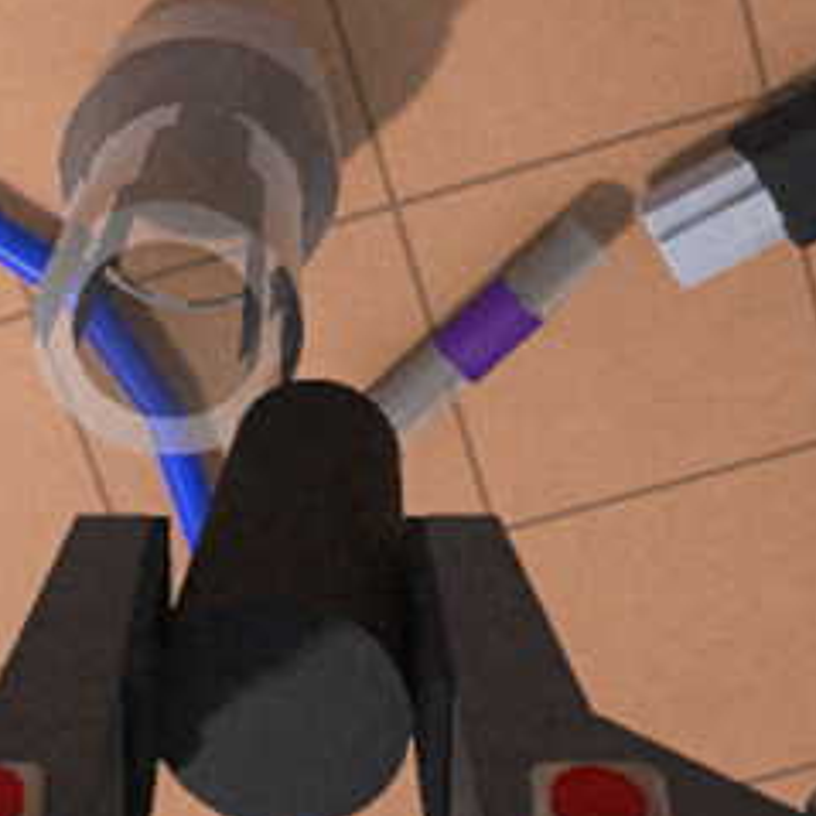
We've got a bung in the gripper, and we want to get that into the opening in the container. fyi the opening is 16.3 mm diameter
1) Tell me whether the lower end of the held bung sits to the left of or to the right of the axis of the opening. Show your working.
Tip at x=316, y=456, opening at x=167, y=331
Gap along the axis ≈ 4.3 mm
Pushed straight in, it lands at x=315, y=430
Its miss has a component of 154.2 px to the right
Scale that way ≈ 11.61 px/mm
Offset = 154.2 / 11.61 = 13.3 mm
Answer: right
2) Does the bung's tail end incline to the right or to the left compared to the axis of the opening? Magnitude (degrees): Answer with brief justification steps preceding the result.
Tip at x=316, y=456
30 mm back along its center line: x=279, y=705
If it were straight, that would be at x=327, y=707
The difference has a component of 47.5 px to the left
At about 16.19 px/mm, that's 47.5 / 16.19 = 2.9 mm
Its tail end leans asin(2.9 / 30) = 6° that way, so its tip points to the right
Answer: 6° left
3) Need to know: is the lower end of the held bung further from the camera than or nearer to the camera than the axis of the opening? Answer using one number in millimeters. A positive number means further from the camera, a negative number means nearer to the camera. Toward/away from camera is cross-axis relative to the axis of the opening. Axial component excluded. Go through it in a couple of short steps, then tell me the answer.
Tip at x=316, y=456, opening at x=167, y=331
Gap along the axis ≈ 4.3 mm
Pushed straight in, it lands at x=315, y=430
Its miss has a component of 89.4 px further from the camera
Scale that way ≈ 10.71 px/mm
Offset = 89.4 / 10.71 = 8.3 mm
Answer: 8.3
